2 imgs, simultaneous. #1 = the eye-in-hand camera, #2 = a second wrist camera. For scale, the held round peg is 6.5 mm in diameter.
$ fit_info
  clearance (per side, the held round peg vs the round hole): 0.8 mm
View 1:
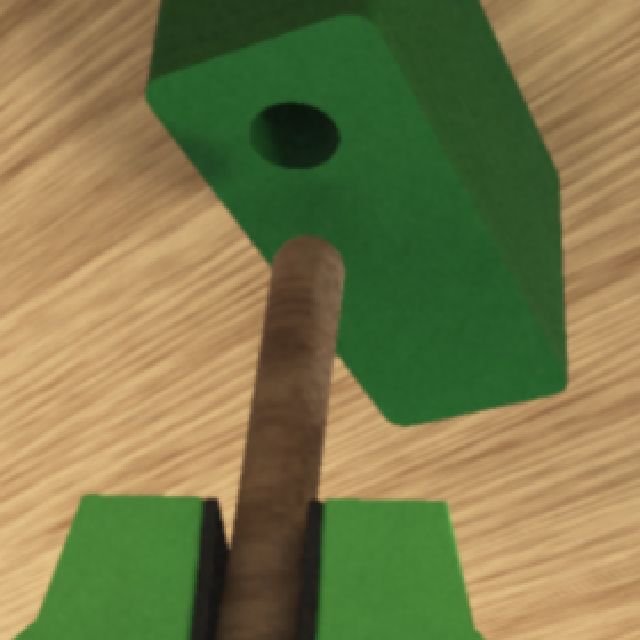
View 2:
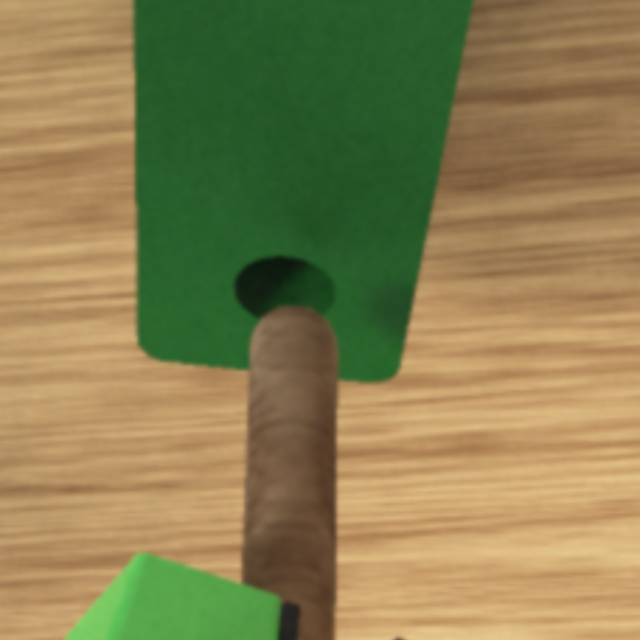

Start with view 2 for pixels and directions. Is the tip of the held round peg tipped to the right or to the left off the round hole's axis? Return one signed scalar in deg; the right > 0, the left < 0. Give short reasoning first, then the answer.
Tip at (294, 316)
20 mm back along its center line: (289, 544)
If it were straight, that would be at (277, 541)
The difference has a component of 12.1 px to the right
At about 14.62 px/mm, that's 12.1 / 14.62 = 0.8 mm
Its back end leans asin(0.8 / 20) = 2° that way, so its tip points to the left
So: -2
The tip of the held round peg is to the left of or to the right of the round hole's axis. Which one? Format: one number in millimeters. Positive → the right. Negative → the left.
0.9
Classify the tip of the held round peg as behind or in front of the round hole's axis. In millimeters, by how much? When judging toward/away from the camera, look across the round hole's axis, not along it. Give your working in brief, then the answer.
View 2: tip at (294, 316), round hole at (284, 291)
View 1: tip at (311, 245), round hole at (294, 136)
Let g be the gap along the axis, d the offset away from view 2's camera, and s the offset to the right in view 2
s ≈ 0.9 mm
In view 2 it looks 1.7 mm out along the axis: 0.75 g + 0.66 d = 1.7
In view 1 it looks 9.2 mm out along the axis: 0.7 g - 0.61 d + 0.37 s = 9.2
Solving: g = 7.5 mm, d = -5.9 mm
So: 5.9 mm in front
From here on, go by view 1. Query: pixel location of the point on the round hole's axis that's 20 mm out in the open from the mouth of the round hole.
(278, 313)
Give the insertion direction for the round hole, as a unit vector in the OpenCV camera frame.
[0.04, -0.86, 0.50]
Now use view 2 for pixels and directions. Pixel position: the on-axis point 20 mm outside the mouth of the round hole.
(268, 498)
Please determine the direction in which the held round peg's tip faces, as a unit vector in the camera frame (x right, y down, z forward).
[-0.02, -0.88, 0.48]
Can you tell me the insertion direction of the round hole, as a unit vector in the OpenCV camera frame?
[0.02, -0.87, 0.50]
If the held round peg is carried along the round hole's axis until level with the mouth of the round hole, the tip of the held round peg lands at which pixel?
(300, 240)
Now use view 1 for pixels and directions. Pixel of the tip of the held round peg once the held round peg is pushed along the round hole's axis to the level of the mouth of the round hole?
(316, 183)
